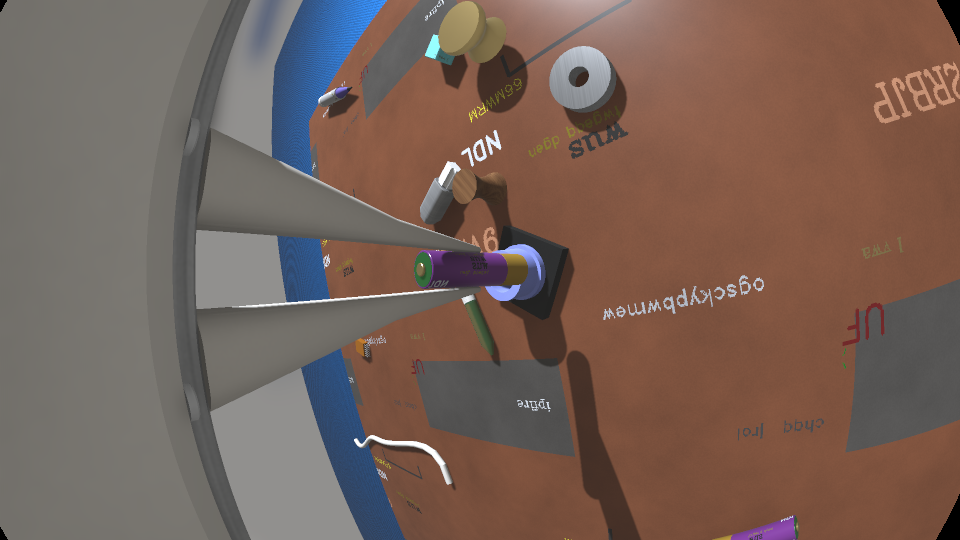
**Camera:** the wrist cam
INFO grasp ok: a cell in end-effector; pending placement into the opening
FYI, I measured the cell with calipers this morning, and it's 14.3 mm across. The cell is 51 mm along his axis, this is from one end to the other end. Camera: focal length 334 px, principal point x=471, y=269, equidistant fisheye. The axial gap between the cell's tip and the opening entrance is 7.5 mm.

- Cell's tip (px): x=517, y=269
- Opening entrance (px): x=500, y=276
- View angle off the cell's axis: 44°
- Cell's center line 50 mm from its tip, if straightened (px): x=430, y=285
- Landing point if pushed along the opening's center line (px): x=526, y=267
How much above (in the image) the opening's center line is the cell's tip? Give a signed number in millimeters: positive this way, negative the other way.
1.6
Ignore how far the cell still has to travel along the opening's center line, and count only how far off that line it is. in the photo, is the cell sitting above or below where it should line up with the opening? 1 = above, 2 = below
1
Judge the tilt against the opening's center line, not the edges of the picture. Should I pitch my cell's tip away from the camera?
Yes.
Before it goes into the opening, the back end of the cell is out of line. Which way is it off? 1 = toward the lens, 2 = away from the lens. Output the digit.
2
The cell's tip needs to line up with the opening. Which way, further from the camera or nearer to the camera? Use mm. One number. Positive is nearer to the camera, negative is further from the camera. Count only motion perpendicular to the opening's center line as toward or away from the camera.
-17.5
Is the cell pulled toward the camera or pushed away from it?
pulled
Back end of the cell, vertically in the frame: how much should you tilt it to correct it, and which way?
7°, down
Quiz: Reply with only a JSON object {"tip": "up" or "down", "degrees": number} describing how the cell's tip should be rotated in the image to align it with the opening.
{"tip": "up", "degrees": 7}
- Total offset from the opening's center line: 17.6 mm
